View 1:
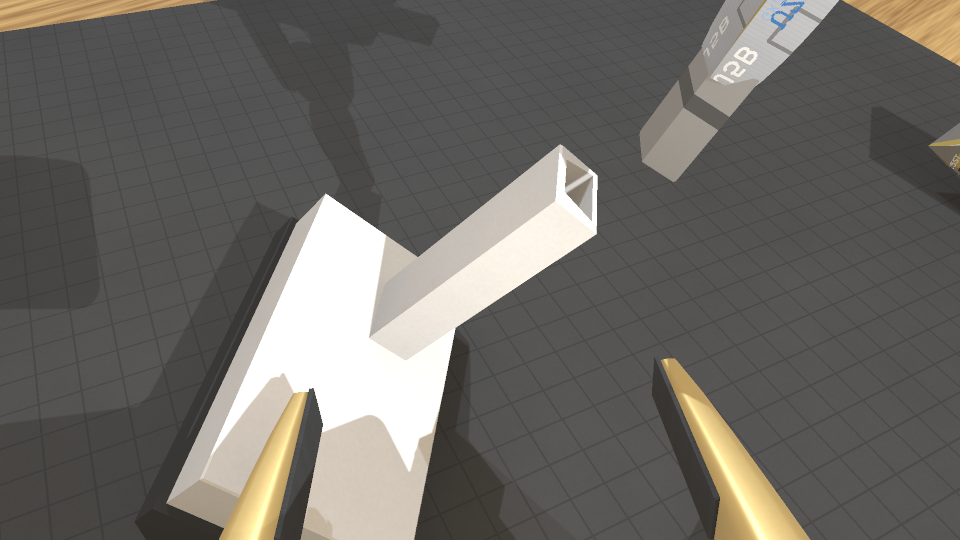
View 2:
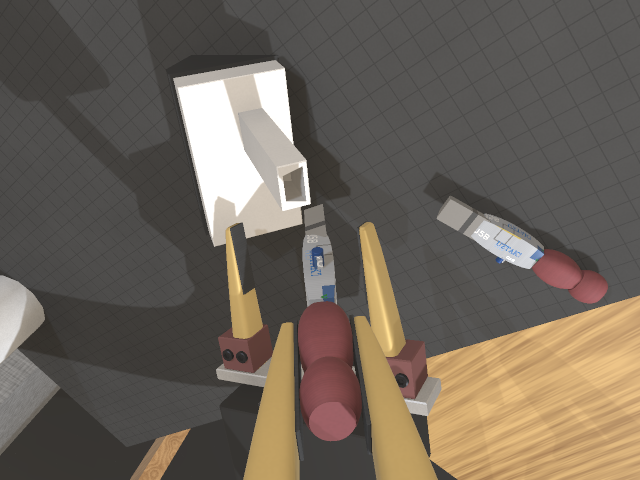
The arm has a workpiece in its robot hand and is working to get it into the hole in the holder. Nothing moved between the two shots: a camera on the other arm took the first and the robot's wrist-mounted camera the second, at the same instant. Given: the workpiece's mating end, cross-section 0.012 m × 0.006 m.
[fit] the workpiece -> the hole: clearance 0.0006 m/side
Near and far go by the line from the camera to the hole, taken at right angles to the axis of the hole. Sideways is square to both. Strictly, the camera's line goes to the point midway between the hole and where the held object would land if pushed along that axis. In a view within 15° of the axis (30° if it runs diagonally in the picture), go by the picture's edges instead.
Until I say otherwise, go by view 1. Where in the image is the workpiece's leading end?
x=655, y=154
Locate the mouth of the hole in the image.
x=579, y=186
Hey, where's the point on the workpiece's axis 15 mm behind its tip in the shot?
x=713, y=81
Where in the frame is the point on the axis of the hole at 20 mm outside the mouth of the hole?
x=668, y=121
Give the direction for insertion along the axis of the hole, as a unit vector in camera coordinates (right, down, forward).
[-0.66, 0.47, 0.59]
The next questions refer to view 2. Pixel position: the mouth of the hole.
x=294, y=186
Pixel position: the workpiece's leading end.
x=314, y=220
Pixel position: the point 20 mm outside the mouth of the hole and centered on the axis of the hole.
x=314, y=214
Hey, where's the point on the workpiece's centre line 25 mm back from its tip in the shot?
x=318, y=264
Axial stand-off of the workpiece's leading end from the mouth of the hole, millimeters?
16.3 mm
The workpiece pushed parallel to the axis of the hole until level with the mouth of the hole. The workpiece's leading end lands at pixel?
x=298, y=198
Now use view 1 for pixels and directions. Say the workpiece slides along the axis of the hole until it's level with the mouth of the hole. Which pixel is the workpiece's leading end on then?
x=582, y=206
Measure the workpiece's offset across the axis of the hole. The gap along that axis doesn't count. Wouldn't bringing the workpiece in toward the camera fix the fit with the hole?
No
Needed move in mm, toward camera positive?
-3.6 mm
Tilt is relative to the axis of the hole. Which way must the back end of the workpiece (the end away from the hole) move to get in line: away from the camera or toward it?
Away from the camera
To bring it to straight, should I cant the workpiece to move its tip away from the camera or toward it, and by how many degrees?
Tip toward the camera, 6°
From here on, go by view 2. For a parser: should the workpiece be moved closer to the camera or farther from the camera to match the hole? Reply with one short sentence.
It should be moved closer to the camera.
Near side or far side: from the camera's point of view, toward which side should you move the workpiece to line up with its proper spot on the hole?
Near side
